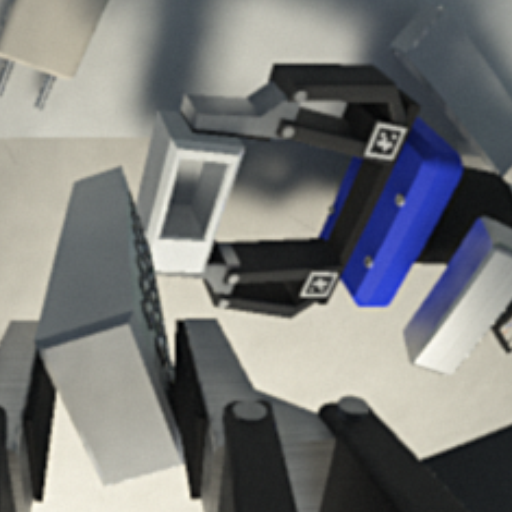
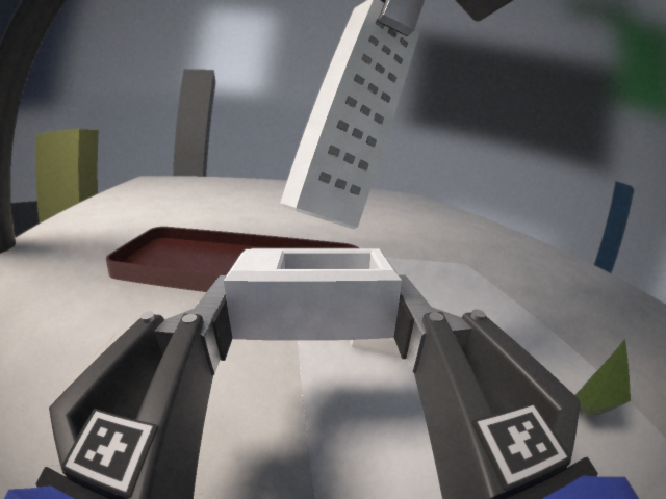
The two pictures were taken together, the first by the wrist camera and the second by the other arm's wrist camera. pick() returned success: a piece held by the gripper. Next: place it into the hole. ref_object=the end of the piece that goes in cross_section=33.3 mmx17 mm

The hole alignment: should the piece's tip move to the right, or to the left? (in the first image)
right
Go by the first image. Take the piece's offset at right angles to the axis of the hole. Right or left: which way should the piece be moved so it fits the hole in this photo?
right
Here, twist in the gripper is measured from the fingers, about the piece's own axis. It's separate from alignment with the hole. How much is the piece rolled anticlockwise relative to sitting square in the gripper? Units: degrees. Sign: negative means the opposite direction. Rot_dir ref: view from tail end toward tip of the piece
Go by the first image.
18
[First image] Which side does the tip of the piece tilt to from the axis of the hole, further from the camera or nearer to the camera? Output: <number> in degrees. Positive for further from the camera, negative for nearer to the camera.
21
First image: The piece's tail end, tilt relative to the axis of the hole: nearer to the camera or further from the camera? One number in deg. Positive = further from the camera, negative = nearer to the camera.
-21
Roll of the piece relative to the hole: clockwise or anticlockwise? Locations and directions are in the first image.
anticlockwise
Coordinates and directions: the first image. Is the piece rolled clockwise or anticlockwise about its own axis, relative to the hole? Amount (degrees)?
anticlockwise, 27°
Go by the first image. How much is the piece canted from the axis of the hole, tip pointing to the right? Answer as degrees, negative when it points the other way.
1
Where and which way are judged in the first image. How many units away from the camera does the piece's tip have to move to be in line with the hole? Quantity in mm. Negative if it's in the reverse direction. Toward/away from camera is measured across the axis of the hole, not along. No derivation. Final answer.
11.1
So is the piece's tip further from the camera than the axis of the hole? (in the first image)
no
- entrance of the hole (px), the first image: [194, 201]
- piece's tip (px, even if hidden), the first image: [113, 217]
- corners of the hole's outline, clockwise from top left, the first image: [181, 159], [229, 164], [205, 240], [160, 237]
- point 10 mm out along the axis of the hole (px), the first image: [200, 217]
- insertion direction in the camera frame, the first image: [-0.17, -0.67, 0.72]
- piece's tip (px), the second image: [318, 217]
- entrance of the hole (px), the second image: [329, 258]
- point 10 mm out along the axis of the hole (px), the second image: [329, 232]
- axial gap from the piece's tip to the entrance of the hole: 8.5 mm
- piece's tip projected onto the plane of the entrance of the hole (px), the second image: [318, 235]
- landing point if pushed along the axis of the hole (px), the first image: [110, 203]
